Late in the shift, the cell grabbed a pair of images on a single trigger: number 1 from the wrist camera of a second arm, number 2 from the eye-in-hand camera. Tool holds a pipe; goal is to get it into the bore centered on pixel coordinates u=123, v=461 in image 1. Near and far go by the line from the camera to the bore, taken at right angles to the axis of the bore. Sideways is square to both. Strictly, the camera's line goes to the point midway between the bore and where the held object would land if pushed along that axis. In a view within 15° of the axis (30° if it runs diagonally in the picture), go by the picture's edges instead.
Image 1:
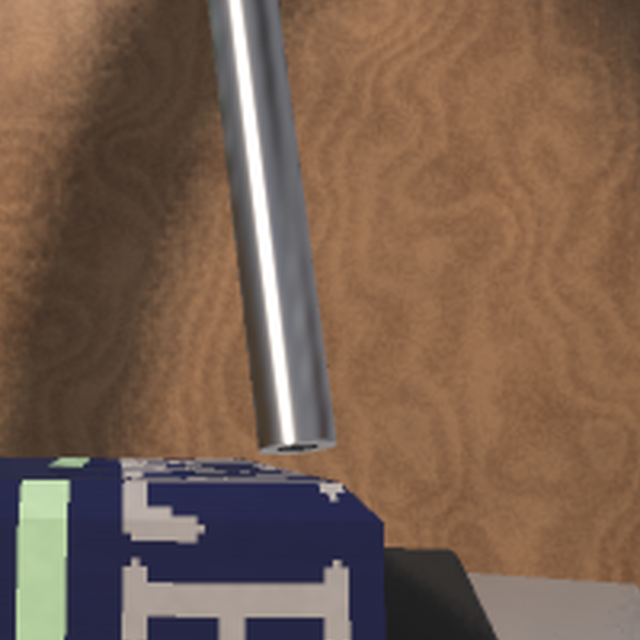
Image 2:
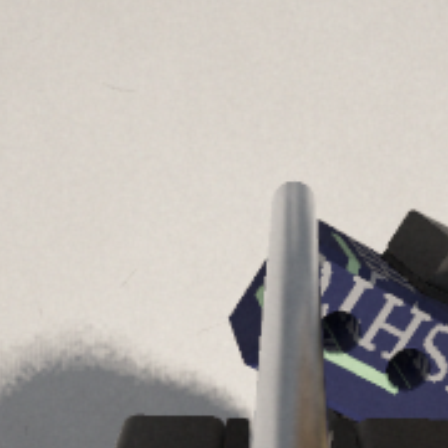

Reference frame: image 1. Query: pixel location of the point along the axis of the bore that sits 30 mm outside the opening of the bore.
(129, 51)

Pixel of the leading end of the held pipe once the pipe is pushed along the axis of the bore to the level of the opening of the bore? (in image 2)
(292, 200)

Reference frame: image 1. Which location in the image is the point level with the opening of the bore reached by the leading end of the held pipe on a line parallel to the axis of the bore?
(297, 457)

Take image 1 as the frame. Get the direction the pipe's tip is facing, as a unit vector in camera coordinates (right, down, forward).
[0.09, 0.94, -0.33]

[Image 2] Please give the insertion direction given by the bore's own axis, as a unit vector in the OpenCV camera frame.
[-0.20, -0.26, 0.95]

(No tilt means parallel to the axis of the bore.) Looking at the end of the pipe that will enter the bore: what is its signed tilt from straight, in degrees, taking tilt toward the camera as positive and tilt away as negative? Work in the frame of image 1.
9.6°

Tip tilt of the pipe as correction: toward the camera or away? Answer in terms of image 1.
As correction, the tip should be tilted 9.6° away from the camera.

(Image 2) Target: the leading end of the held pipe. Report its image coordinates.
(293, 202)

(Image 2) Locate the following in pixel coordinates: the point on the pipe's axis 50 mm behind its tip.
(292, 336)

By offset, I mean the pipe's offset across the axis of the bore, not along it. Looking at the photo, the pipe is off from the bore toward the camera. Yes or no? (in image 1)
No

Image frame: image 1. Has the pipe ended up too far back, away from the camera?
Yes

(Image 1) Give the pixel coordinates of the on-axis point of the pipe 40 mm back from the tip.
(245, 22)

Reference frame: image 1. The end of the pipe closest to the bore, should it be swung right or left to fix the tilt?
It should be swung left.

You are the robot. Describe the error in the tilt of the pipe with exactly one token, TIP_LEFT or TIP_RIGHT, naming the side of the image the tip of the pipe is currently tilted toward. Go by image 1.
TIP_RIGHT

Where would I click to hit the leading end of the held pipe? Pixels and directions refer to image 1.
(297, 448)

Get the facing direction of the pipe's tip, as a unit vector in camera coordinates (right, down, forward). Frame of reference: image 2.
[0.00, -0.25, 0.97]

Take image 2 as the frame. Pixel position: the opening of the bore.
(338, 332)

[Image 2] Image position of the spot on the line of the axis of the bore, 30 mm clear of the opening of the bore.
(391, 424)
